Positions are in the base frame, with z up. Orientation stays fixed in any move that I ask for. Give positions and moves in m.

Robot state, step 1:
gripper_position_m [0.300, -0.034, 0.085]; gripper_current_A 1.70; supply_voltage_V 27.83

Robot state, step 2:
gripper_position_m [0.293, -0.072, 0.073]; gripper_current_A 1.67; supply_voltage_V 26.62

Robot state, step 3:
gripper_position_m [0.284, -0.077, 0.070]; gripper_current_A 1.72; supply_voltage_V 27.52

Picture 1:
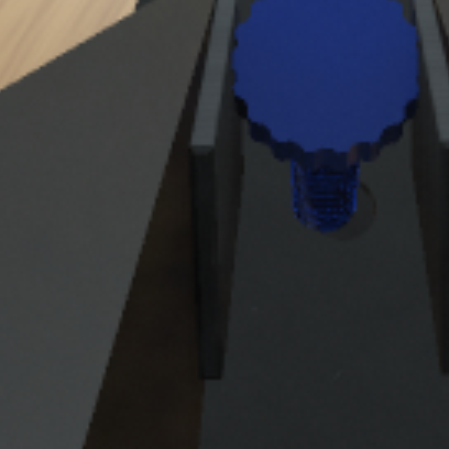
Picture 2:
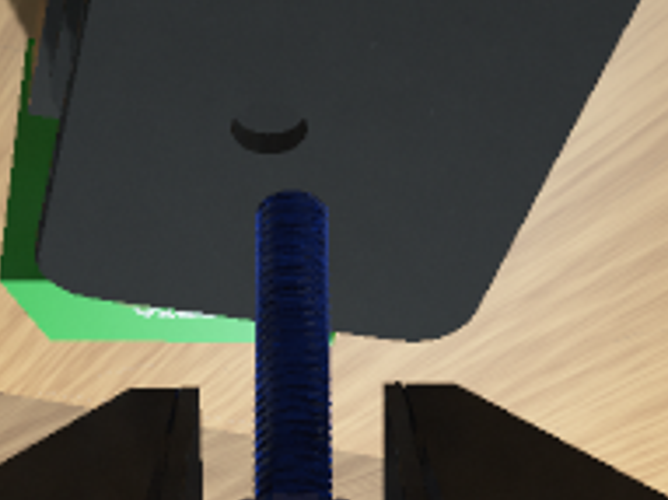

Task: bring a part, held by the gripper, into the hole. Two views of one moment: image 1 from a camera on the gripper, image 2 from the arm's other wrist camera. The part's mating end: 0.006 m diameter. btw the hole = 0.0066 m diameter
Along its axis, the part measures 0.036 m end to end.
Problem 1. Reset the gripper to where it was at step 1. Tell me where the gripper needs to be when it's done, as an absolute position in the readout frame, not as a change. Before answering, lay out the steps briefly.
Now at [0.284, -0.077, 0.070]
Move by [0.016, 0.043, 0.015]
x: 0.284 + 0.016 = 0.300
y: -0.077 + 0.043 = -0.034
z: 0.070 + 0.015 = 0.085
Answer: [0.300, -0.034, 0.085]
